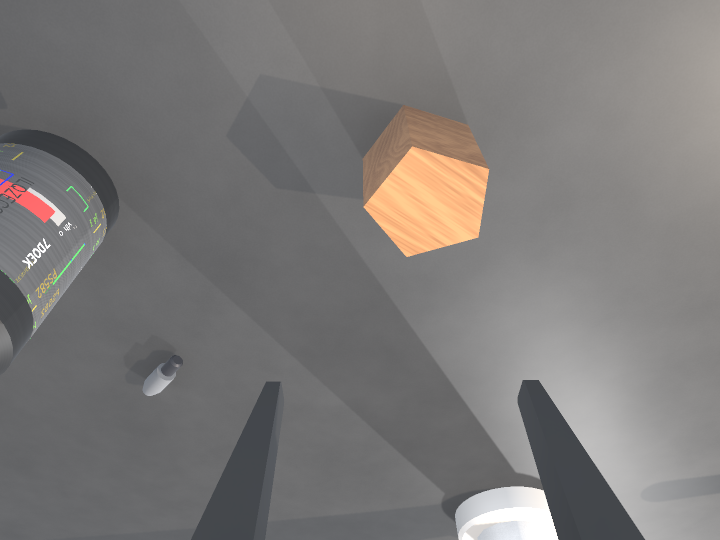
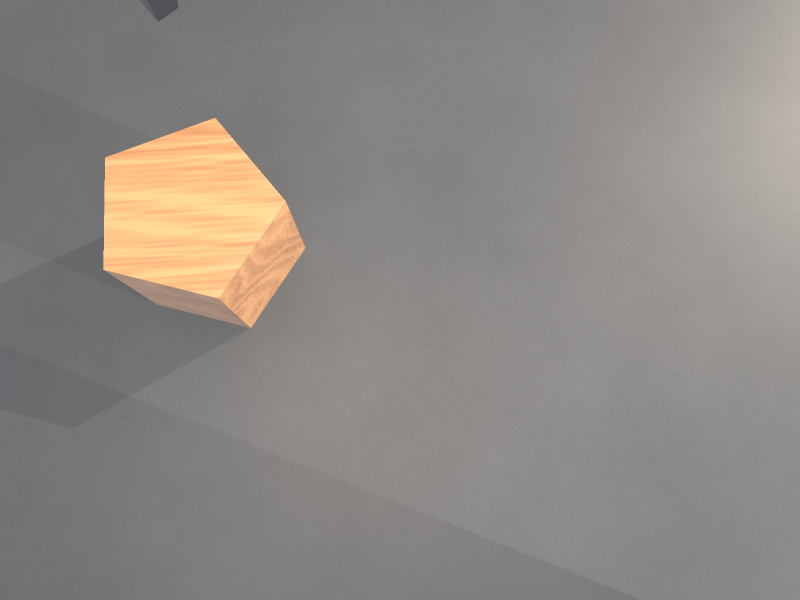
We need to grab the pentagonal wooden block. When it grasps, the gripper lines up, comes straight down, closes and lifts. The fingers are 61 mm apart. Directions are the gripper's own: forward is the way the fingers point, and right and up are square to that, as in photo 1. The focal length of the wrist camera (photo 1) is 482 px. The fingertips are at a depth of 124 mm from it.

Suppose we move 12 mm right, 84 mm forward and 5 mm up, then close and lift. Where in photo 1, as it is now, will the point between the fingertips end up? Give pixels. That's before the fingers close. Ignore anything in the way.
(417, 205)

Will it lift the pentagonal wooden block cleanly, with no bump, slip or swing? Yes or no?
Yes

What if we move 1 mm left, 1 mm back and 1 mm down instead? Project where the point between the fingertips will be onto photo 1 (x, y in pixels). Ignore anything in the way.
(395, 394)

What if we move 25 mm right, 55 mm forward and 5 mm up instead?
(463, 249)

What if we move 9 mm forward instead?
(399, 364)

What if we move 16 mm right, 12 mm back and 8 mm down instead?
(468, 447)

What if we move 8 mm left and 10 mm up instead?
(369, 363)

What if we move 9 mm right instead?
(436, 389)

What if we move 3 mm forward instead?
(400, 380)

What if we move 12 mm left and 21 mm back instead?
(353, 467)
